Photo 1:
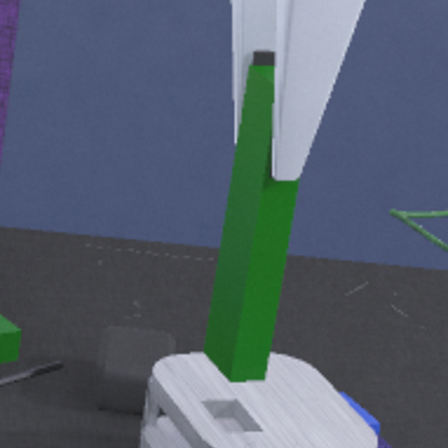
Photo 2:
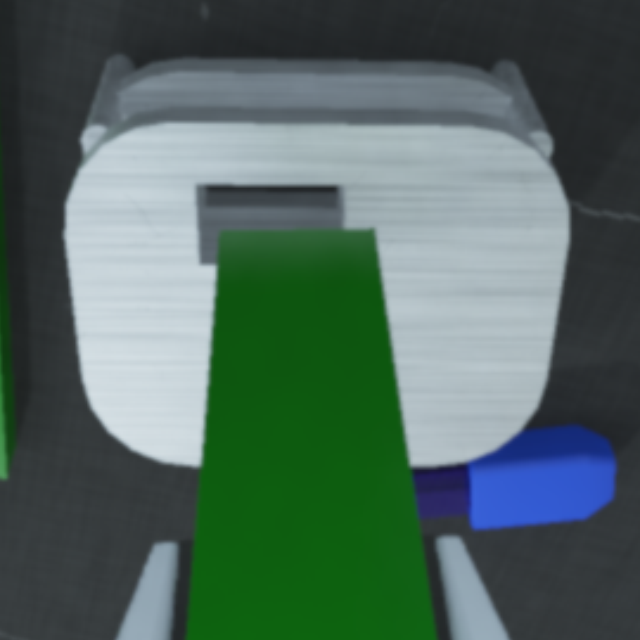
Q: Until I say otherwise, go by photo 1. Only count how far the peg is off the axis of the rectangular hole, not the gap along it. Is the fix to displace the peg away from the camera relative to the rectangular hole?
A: No

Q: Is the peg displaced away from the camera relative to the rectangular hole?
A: Yes

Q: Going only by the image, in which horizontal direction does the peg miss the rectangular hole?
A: Leftward

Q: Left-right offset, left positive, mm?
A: 2 mm
